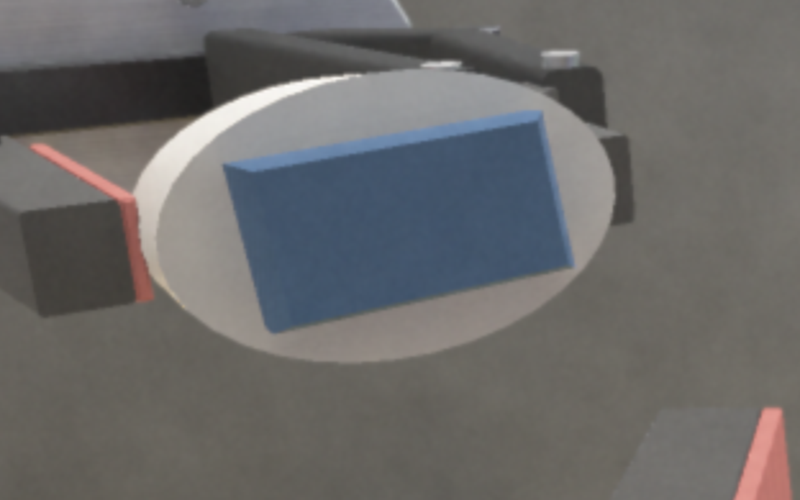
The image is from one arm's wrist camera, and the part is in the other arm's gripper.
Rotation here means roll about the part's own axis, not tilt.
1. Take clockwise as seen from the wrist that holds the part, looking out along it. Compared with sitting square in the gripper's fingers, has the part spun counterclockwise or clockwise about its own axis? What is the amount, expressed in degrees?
clockwise, 4°

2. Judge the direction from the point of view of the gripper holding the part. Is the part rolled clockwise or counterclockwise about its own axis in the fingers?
clockwise
